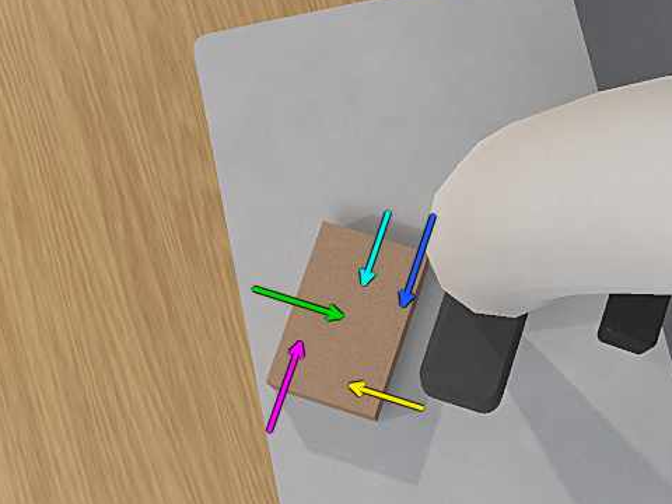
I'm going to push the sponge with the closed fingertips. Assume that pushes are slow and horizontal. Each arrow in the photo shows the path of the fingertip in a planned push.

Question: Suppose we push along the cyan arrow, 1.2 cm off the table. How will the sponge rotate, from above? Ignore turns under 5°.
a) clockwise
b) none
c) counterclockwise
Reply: b
